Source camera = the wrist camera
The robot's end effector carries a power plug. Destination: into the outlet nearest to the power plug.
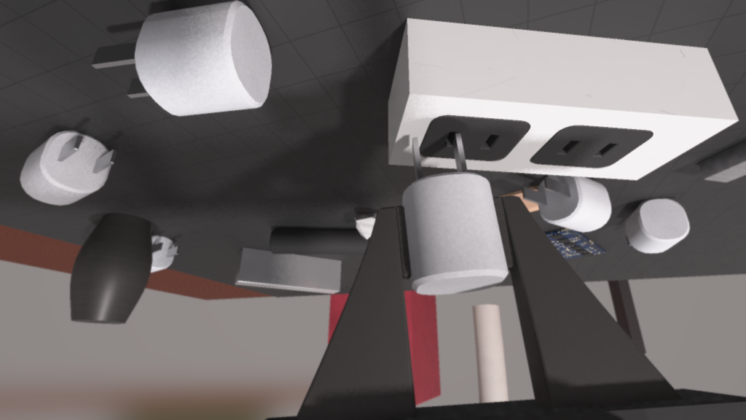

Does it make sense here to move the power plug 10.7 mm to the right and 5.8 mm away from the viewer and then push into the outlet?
No. Tilt the power plug's tail end 5 degrees to the left, pivoting on its leading end. Roll it 10 degrees clockwise, as seen from its tail end. Then make that move, and slide it straight in.

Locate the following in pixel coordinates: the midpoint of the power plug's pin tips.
(435, 140)

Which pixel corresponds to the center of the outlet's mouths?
(470, 141)

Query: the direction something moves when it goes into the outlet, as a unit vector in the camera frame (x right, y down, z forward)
[0.01, -0.92, 0.38]

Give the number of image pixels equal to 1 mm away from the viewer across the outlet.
1.7

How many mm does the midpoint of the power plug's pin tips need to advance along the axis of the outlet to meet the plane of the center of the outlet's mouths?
1.8 mm

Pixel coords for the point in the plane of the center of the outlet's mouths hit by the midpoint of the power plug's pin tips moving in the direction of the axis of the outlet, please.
(435, 135)
